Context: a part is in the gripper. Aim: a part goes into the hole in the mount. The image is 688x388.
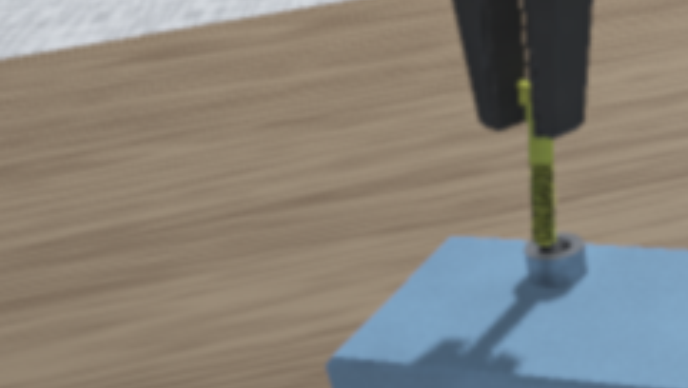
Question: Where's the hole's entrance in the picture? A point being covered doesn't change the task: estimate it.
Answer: [553, 245]

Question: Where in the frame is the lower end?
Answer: [544, 241]

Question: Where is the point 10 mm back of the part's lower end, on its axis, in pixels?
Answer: [542, 178]

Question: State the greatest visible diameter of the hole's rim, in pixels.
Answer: 34

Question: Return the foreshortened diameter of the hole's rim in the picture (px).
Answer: 14

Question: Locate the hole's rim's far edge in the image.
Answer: [552, 238]

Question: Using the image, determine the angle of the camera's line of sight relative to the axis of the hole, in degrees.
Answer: 64.8

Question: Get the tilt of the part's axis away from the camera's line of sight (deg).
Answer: 72.6

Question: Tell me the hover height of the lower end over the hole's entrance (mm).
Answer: 1.7

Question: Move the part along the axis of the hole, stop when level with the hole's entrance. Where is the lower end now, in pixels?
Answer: [545, 251]

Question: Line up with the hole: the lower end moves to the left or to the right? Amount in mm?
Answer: 1.4 mm right

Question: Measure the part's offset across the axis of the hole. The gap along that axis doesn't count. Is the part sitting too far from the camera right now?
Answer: No

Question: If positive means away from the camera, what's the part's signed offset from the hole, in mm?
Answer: -1.6 mm

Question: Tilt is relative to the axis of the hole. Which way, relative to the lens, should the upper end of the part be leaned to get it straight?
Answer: Toward the lens

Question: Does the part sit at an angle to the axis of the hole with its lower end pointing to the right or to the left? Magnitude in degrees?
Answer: 6.9° left
